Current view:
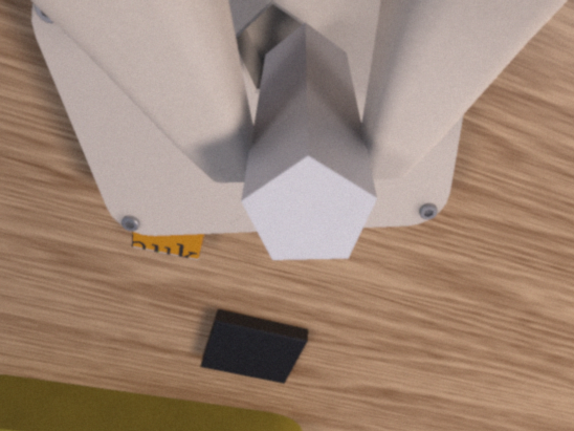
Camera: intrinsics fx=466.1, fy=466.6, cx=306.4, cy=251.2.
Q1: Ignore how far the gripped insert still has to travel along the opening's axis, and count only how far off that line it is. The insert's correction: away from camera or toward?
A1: Away from the camera.
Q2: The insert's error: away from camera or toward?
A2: Toward the camera.
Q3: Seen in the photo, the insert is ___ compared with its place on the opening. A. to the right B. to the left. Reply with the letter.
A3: A
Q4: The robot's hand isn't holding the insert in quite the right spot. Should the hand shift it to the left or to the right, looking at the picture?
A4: It should shift it to the left.
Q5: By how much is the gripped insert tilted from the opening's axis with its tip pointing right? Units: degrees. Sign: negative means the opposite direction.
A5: -1.1
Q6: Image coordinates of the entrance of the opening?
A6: [277, 53]
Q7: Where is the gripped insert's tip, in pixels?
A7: [306, 66]
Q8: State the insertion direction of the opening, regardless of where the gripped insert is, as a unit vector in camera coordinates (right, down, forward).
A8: [0.01, -0.66, 0.75]
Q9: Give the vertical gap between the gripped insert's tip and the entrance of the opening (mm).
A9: 12 mm
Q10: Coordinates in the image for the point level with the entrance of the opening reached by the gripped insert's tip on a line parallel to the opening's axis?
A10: [306, 48]
